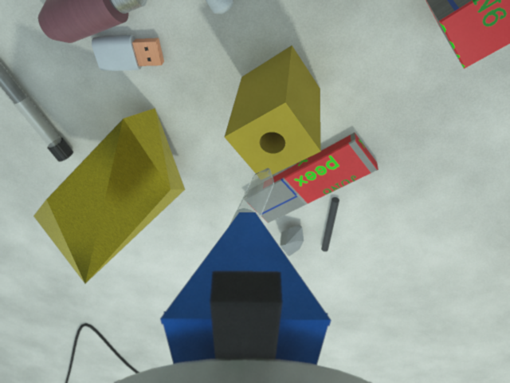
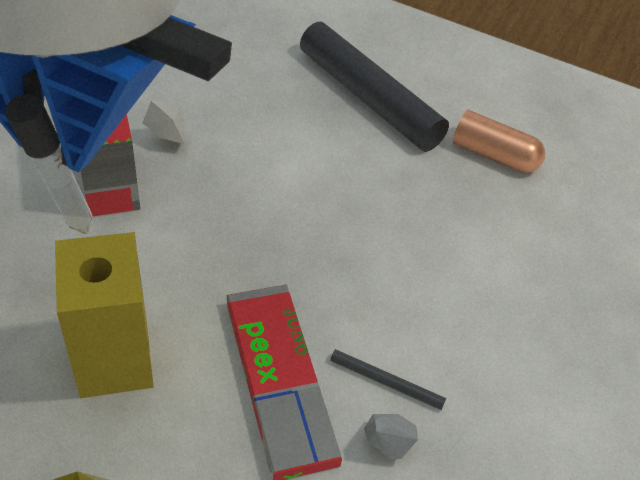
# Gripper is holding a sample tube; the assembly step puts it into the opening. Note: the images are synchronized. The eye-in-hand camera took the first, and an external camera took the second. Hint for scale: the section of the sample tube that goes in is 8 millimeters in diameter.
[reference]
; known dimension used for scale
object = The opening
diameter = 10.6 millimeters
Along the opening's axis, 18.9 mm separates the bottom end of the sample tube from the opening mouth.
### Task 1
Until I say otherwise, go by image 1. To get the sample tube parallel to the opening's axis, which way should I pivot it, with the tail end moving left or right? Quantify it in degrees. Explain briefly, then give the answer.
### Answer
Tip at (268, 170)
20 mm back along its center line: (253, 203)
If it were straight, that would be at (263, 207)
The difference has a component of 10.1 px left
At about 2.99 px/mm, that's 10.1 / 2.99 = 3.4 mm
Its tail end leans asin(3.4 / 20) = 10° that way, so its tip points right
Answer: right, 10 deg

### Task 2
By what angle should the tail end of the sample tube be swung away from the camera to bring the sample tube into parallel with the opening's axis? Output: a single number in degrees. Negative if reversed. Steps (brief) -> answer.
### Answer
If it were straight, the sample tube would be seen about 39° from end-on
It's seen about 37° from end-on
Its tail end leans 39 - 37 = 2° closer to the camera, so its tip points farther from the camera
Answer: 2

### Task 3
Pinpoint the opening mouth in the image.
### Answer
(272, 142)

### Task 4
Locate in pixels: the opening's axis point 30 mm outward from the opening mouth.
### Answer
(265, 192)

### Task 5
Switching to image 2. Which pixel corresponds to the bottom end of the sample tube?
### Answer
(85, 231)

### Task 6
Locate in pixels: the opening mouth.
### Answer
(95, 269)

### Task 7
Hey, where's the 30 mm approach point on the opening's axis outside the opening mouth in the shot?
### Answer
(83, 208)

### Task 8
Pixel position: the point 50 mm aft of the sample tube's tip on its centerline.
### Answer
(32, 125)

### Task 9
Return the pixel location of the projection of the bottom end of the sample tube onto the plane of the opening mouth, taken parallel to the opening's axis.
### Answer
(93, 269)

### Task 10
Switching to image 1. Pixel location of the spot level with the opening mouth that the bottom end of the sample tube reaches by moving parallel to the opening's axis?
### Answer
(272, 141)

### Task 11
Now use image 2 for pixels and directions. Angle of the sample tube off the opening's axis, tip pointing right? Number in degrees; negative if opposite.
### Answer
9

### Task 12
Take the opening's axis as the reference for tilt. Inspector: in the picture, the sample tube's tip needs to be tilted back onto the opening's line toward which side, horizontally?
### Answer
Left
